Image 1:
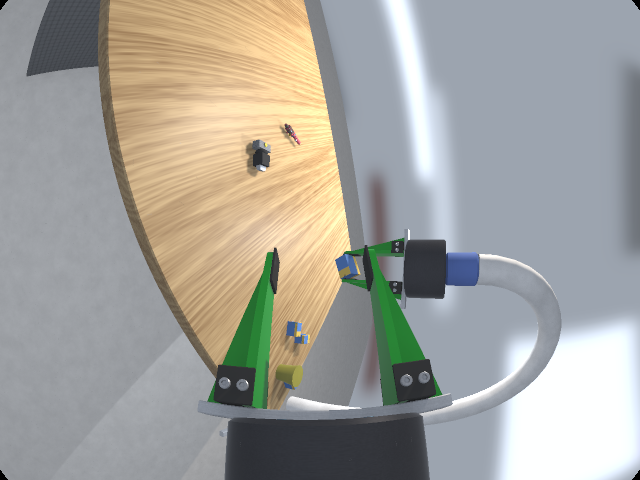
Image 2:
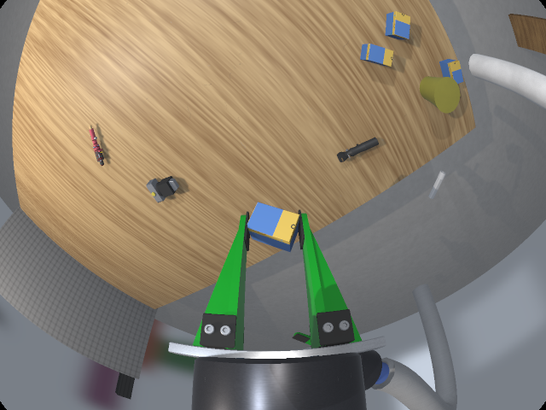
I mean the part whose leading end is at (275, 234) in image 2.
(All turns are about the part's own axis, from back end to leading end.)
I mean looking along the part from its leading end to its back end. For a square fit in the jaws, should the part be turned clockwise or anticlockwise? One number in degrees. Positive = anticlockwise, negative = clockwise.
-23
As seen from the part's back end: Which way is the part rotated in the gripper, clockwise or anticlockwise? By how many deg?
23 degrees clockwise
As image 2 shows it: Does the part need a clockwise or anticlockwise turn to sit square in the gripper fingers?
Anticlockwise
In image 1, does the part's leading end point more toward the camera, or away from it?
Toward
